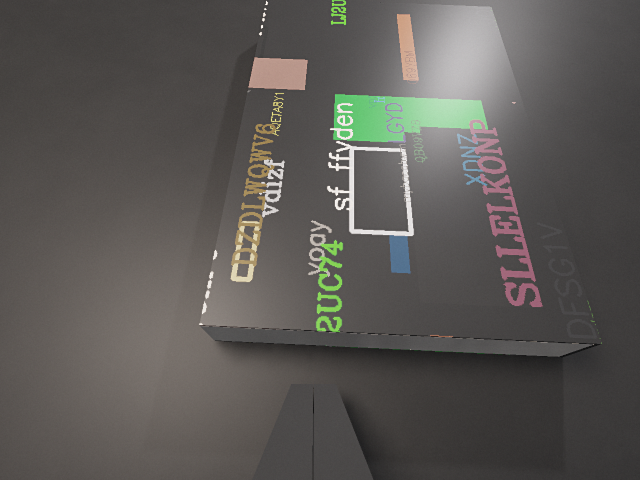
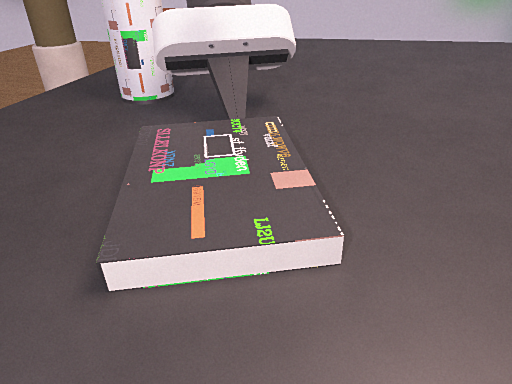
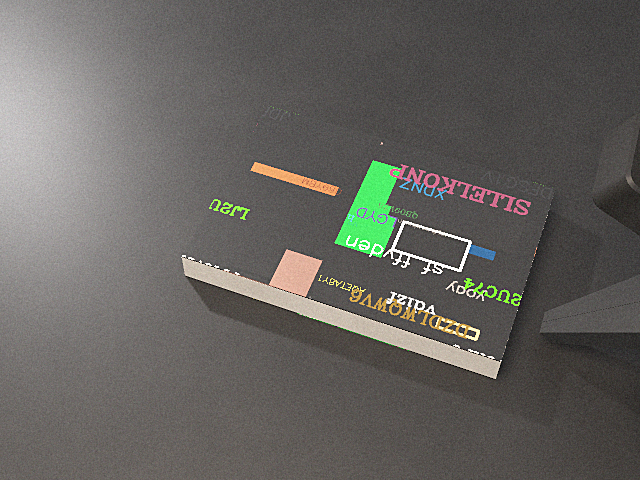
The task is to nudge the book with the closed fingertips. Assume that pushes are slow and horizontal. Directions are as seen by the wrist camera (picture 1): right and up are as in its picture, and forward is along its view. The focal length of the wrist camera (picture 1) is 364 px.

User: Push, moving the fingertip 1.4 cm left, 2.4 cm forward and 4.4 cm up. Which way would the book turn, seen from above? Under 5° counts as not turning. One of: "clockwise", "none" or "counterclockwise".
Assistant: clockwise

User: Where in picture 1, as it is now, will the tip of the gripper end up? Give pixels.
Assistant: (277, 253)

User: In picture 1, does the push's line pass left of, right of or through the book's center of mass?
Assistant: Left of it
